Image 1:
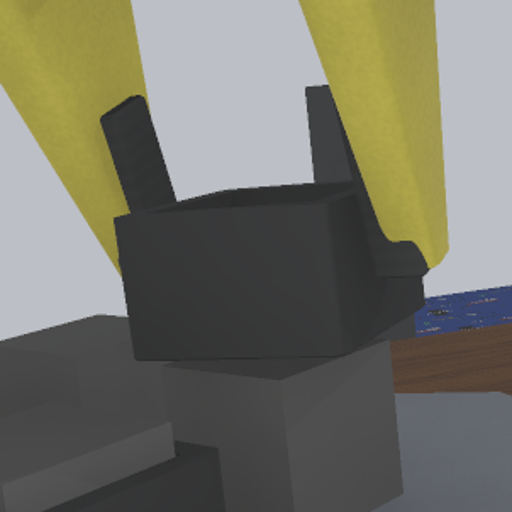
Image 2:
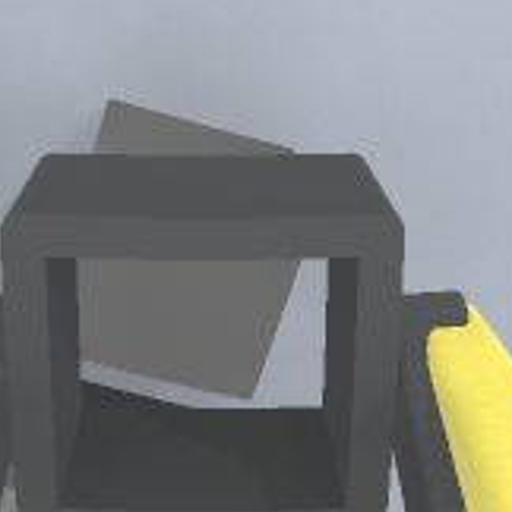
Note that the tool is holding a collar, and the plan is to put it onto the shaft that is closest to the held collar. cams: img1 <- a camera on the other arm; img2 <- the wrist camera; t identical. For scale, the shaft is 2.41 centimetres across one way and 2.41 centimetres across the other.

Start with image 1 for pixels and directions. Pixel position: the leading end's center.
[286, 332]
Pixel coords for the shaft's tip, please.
[276, 352]
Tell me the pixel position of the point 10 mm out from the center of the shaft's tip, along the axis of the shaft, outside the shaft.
[268, 286]
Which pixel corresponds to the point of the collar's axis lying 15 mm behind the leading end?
[274, 231]
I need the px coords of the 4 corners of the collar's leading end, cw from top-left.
[129, 362], [241, 311], [428, 305], [343, 357]
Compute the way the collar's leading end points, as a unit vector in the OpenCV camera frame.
[0.11, 0.98, 0.16]
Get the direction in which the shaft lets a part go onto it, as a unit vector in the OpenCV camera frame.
[0.08, 0.98, 0.18]
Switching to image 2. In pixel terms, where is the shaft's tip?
[174, 281]
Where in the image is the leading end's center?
[202, 304]
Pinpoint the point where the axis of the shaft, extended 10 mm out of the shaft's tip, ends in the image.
[174, 319]
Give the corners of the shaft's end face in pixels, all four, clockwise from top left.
[93, 147], [319, 207], [251, 401], [35, 346]
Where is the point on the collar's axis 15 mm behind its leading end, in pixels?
[202, 368]
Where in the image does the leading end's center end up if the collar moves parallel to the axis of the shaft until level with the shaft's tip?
[201, 291]
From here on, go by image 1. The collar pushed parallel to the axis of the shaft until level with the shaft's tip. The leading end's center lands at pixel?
[289, 354]
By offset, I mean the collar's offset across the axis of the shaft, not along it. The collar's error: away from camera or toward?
Toward the camera.
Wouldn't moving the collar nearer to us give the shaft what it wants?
No
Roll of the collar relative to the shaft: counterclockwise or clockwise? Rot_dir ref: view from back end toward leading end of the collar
Counterclockwise
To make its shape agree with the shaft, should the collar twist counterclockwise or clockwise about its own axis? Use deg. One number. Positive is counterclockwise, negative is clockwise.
-16
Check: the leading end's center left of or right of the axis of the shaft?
Right
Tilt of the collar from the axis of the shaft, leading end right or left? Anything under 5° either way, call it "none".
none
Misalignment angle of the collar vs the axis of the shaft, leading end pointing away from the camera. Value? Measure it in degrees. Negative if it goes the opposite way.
-1
